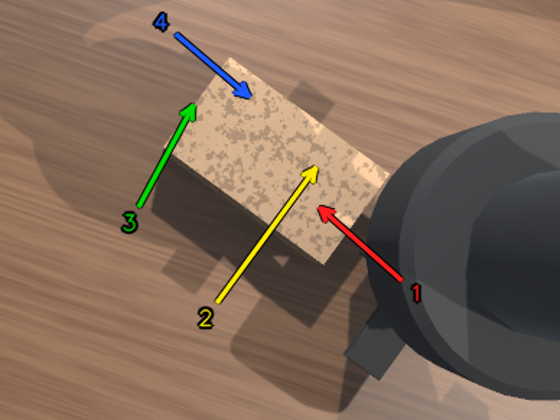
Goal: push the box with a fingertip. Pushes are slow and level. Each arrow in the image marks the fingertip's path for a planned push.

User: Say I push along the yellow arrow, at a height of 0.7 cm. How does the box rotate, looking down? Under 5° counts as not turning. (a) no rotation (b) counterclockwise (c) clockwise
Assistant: b
